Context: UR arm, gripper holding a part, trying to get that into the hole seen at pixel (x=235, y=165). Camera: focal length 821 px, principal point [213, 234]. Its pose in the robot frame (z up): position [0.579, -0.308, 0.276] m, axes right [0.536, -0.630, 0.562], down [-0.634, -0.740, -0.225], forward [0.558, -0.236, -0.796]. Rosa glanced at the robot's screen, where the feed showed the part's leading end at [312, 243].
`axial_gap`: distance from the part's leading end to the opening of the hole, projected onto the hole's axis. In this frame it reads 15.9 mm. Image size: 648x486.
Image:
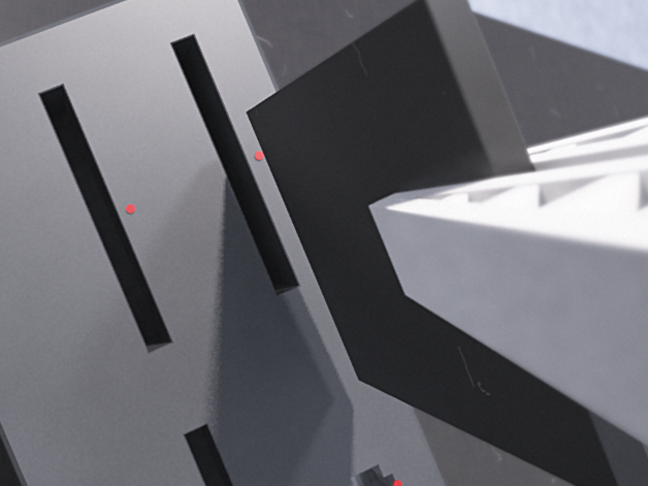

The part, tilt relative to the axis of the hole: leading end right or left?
left

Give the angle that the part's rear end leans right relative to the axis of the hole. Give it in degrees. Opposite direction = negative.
+2.1

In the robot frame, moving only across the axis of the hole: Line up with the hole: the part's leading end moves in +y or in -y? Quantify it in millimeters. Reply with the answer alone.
+y, 22 mm

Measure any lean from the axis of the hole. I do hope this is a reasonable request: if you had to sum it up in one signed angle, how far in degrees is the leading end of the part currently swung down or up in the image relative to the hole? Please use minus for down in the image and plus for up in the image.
+2.7°

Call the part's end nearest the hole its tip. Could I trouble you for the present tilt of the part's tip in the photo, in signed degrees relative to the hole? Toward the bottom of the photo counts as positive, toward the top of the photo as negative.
-2.7°

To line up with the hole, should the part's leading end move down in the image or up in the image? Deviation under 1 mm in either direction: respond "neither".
up

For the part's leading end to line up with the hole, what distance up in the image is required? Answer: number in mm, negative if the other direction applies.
+18

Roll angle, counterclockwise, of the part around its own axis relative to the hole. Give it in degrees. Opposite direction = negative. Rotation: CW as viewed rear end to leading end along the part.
+0.8

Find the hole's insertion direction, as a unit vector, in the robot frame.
[0.44, -0.17, -0.88]

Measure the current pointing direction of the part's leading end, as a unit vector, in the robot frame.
[0.45, -0.12, -0.89]
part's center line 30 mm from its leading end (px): [364, 245]
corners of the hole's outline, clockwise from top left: [171, 43], [193, 34], [299, 285], [277, 295]
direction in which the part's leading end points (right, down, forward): [-0.18, 0.00, 0.98]
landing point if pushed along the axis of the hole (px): [293, 245]
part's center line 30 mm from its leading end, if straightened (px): [358, 237]
